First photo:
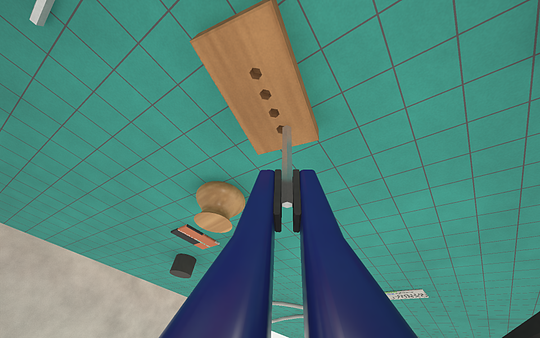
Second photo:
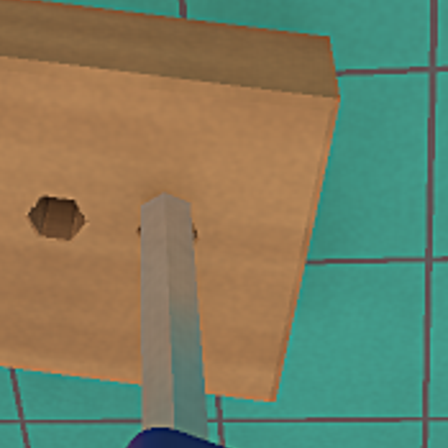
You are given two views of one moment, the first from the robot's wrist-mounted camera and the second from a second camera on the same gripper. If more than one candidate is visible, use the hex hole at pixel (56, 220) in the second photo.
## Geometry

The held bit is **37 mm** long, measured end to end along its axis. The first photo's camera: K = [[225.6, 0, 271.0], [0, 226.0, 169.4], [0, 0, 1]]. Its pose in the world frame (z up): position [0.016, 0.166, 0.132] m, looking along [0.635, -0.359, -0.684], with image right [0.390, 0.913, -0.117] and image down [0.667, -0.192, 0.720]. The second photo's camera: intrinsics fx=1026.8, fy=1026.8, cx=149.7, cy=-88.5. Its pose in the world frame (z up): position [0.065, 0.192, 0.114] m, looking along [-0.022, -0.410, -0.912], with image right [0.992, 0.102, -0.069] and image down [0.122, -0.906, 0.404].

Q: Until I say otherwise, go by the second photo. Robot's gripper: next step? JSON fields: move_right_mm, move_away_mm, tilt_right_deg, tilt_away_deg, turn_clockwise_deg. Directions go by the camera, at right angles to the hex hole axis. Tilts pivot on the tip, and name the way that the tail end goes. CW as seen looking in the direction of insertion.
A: {"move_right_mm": -8.0, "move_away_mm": 3.0, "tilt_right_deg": -4, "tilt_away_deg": 3, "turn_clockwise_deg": -20}
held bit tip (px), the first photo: (286, 128)
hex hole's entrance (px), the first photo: (273, 113)
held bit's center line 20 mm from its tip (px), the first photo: (287, 163)
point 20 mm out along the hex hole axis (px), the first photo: (267, 145)
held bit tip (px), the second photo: (166, 214)
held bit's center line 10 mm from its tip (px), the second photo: (170, 312)
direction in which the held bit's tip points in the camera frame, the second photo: [-0.01, -0.37, 0.93]
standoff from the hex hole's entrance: 1 mm
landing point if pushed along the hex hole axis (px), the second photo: (166, 205)
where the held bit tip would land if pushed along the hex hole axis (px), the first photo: (287, 127)
